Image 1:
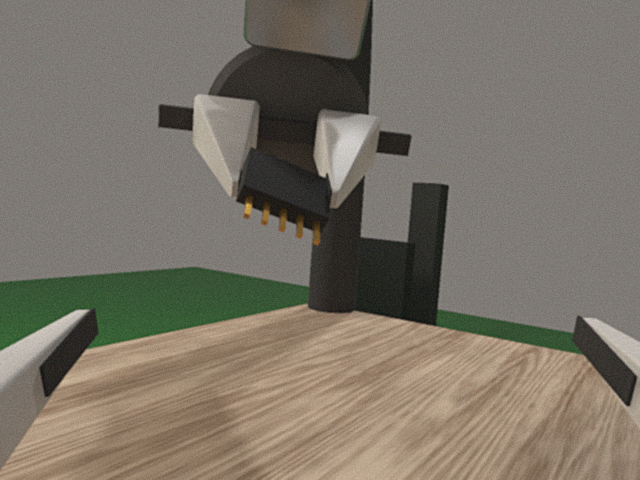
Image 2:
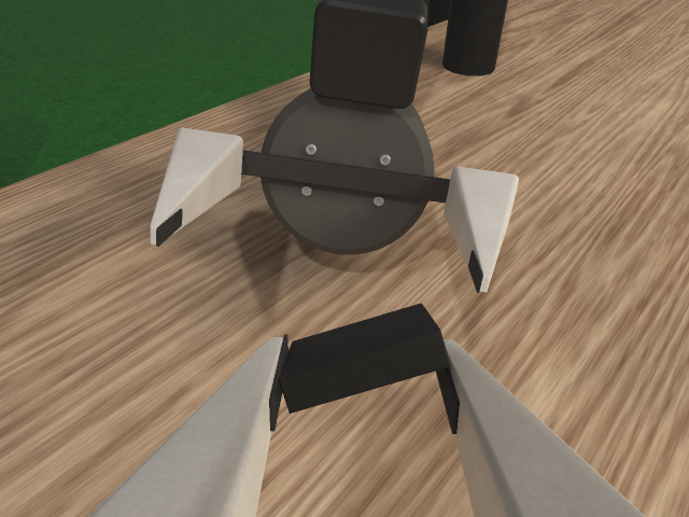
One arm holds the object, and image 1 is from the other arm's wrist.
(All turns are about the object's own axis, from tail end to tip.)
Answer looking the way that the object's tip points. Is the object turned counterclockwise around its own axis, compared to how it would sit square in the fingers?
Yes

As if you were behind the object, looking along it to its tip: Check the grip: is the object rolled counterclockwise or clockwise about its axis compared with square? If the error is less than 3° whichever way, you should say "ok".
Counterclockwise

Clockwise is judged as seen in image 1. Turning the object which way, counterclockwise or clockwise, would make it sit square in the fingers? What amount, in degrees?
Counterclockwise, 18°

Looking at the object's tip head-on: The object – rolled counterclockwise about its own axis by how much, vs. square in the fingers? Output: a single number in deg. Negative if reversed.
-18

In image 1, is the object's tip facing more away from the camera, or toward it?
Toward
